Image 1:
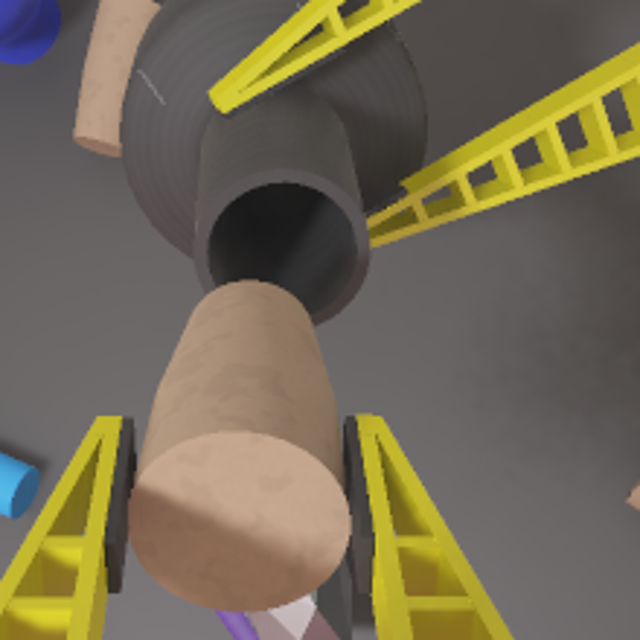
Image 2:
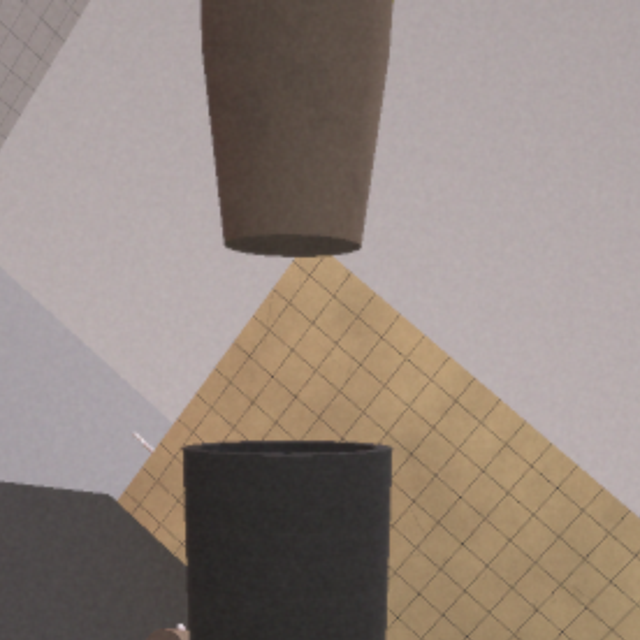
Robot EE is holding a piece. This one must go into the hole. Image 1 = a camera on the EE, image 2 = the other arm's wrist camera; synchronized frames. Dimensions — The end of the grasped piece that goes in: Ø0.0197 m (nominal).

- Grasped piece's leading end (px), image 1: (250, 338)
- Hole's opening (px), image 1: (282, 254)
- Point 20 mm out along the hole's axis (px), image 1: (287, 322)
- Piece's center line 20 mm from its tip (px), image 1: (244, 427)
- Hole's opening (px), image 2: (287, 447)
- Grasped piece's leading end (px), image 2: (292, 246)
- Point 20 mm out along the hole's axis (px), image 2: (287, 253)
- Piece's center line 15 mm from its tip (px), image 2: (295, 92)
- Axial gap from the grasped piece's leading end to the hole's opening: 2.1 cm
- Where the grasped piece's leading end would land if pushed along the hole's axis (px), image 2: (292, 444)
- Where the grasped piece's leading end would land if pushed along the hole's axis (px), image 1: (248, 264)

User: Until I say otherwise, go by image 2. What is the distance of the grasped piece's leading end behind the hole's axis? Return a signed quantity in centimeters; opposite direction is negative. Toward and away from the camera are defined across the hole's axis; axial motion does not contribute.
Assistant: 0.5

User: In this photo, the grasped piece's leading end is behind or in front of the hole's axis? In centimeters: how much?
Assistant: 0.5 cm behind

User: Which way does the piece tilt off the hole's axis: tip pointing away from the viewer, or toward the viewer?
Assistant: Toward

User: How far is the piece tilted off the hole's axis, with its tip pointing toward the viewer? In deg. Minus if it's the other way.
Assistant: 2.1
